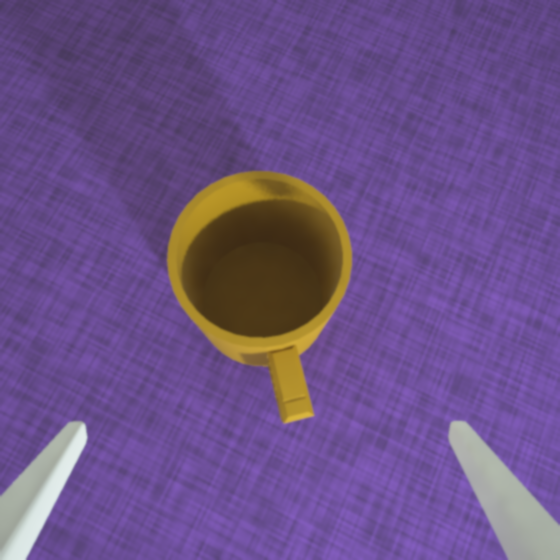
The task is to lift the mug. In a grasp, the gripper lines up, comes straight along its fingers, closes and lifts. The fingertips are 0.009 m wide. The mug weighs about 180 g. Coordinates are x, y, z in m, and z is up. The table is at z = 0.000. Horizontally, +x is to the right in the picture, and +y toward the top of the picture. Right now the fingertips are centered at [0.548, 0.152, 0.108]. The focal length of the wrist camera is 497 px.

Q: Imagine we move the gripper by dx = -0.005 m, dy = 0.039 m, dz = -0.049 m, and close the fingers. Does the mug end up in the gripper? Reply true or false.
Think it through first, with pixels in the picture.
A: Open fingertips: [124, 328] and [386, 329]
Their height above the table: 0.059 m
Way in: clear.
The fingers overlap it by 0.024 m from their tips.
Width at the pads: 0.045 m
Once gripped, the pads press on it head-on.
Weight: about 180 g
Center of mass: [264, 297]
The pads can hold that.
Answer: true
